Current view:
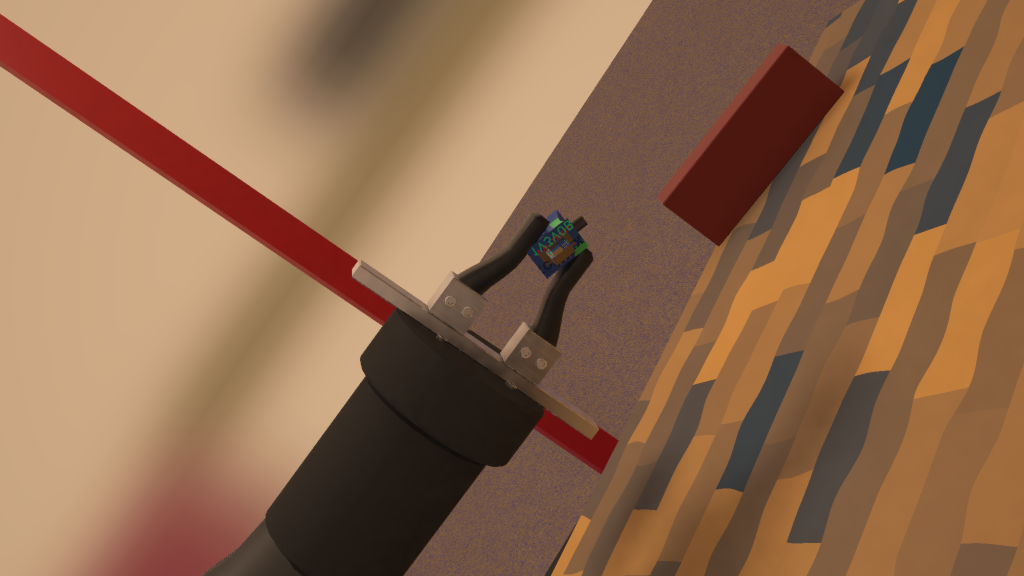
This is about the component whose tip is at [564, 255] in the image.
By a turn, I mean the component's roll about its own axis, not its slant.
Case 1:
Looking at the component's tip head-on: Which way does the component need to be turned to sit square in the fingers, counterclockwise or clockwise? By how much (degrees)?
counterclockwise, 16°
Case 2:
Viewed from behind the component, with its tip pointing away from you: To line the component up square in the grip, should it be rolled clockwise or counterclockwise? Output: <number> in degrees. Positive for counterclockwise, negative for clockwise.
-16
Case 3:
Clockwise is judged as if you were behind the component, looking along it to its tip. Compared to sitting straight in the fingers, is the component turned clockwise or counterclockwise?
counterclockwise
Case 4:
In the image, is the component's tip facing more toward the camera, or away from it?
toward
